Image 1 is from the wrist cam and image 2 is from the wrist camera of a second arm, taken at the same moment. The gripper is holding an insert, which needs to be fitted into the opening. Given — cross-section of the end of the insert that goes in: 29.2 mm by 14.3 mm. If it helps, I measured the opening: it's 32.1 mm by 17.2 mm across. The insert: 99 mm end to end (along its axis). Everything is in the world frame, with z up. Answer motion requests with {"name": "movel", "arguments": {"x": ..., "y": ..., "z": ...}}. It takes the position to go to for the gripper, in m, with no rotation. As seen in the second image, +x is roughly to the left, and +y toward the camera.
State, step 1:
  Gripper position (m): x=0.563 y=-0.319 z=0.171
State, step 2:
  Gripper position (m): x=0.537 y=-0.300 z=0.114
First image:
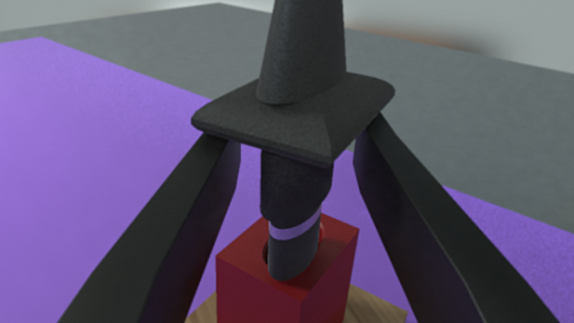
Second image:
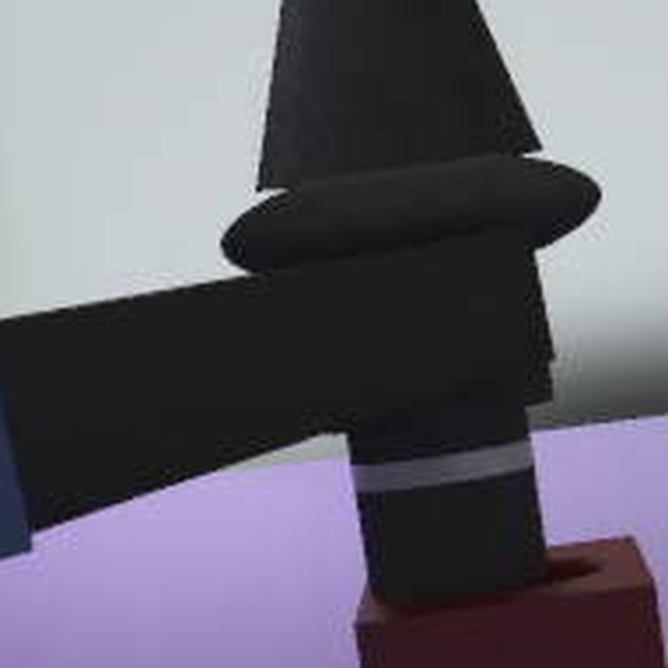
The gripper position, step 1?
x=0.563 y=-0.319 z=0.171
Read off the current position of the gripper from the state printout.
x=0.537 y=-0.300 z=0.114
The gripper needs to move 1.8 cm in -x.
{"name": "movel", "arguments": {"x": 0.519, "y": -0.300, "z": 0.114}}
